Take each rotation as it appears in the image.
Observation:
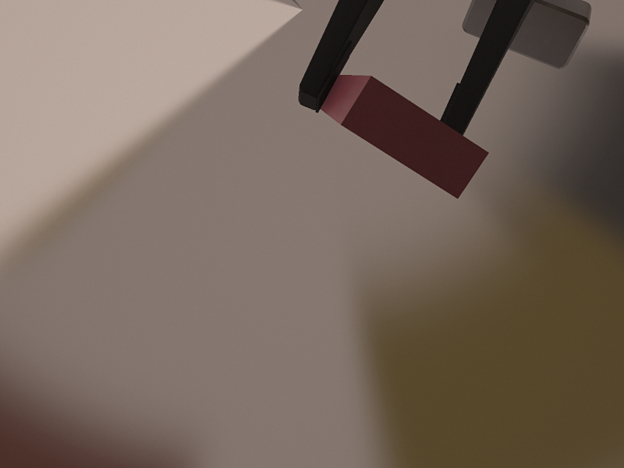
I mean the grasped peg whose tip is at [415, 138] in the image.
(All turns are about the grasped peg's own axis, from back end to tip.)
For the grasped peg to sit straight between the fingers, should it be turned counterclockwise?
Yes
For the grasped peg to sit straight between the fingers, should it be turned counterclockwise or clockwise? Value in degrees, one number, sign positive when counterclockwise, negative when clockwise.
10
